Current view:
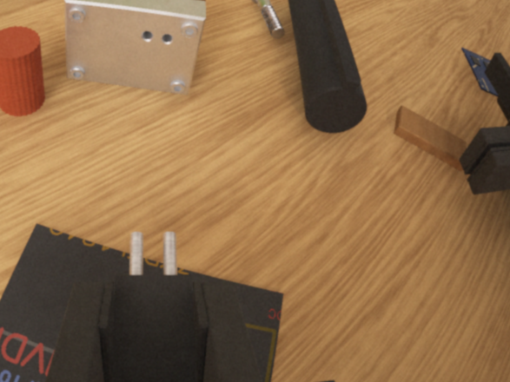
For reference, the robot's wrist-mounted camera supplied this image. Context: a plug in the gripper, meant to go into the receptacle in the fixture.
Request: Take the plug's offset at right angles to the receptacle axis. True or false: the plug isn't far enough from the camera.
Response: True

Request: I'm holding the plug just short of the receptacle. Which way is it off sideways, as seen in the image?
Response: Right.

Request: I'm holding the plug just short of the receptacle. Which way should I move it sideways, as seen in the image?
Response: Left.

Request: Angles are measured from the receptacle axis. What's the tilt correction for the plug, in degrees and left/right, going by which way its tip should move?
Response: 6° right

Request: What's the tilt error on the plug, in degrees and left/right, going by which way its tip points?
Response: 6° left

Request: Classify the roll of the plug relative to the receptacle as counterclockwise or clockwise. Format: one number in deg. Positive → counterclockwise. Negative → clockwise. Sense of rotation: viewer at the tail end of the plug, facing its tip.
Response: 6

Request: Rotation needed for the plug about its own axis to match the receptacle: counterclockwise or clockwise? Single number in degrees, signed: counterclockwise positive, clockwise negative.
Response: -6

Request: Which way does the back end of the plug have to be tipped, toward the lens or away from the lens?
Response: Toward the lens

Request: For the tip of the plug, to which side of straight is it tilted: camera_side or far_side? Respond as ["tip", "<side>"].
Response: ["tip", "camera_side"]
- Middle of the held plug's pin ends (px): [153, 234]
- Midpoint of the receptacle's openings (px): [157, 37]
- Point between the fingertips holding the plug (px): [153, 321]
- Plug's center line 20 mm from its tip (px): [153, 313]
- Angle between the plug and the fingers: 39 degrees
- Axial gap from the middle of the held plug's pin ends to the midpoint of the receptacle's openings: 88.5 mm
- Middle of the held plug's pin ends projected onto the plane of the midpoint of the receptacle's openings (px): [172, 28]
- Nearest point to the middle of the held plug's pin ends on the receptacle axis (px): [129, 241]
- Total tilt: 7 degrees
